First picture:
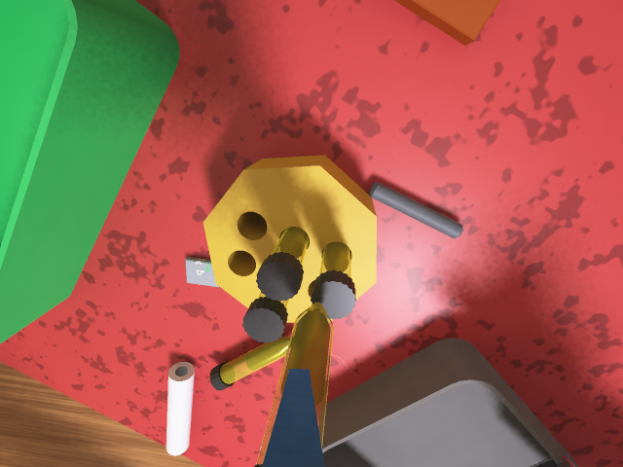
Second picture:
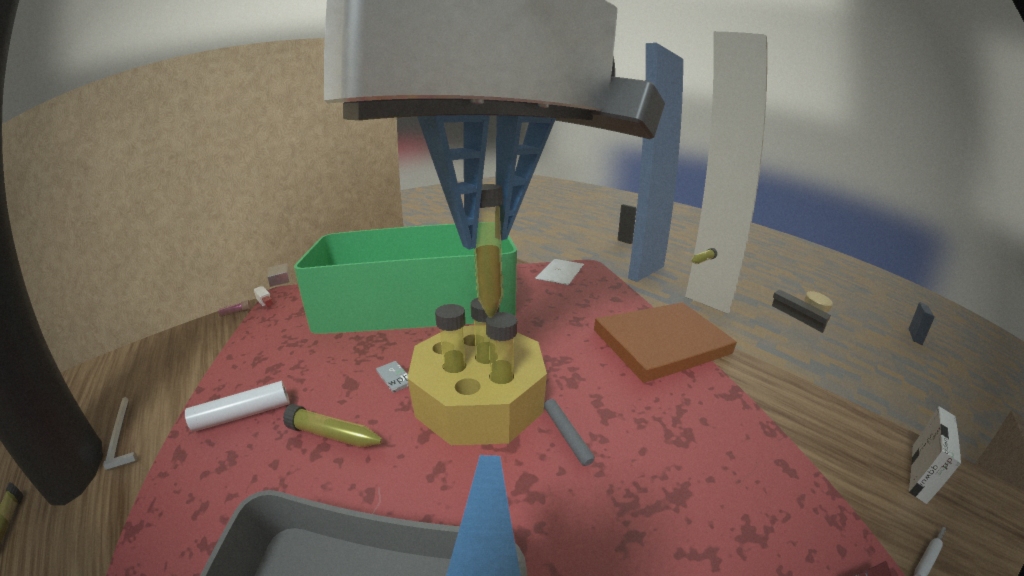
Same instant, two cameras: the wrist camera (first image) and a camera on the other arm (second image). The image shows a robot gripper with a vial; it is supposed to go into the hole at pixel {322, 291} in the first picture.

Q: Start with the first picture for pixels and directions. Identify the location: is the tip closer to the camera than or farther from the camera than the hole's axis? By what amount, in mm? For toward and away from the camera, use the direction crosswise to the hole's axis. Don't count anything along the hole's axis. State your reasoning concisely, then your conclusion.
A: The first picture: tip at [317, 305], hole at [322, 291]
The second picture: tip at [491, 316], hole at [467, 386]
Let g be the gap along the axis, d the offset away from the first picture's camera, and s the offset to the right in the first picture
s ≈ -0.9 mm
In the first picture it looks 5.0 mm out along the axis: 0.54 g + 0.84 d = 5.0
In the second picture it looks 33.2 mm out along the axis: 0.76 g - 0.34 d - 0.56 s = 33.2
Solving: g = 35.5 mm, d = -16.9 mm
Final answer: 16.9 mm closer
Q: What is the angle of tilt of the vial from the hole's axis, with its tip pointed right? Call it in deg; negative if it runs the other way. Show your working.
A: Tip at [317, 305]
20 mm back along its center line: [310, 348]
If it were straight, that would be at [311, 346]
The difference has a component of 1.3 px left
At about 3.54 px/mm, that's 1.3 / 3.54 = 0.4 mm
Its back end leans asin(0.4 / 20) = 1° that way, so its tip points right
Final answer: 1
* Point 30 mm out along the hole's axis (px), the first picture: [316, 334]
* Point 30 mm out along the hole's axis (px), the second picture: [464, 338]
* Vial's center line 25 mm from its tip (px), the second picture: [488, 269]
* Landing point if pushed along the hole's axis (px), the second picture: [492, 373]
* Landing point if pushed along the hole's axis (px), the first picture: [324, 259]
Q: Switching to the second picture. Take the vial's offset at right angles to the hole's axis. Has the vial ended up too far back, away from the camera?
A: Yes
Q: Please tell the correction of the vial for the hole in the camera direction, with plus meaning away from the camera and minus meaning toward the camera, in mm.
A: -10.0 mm
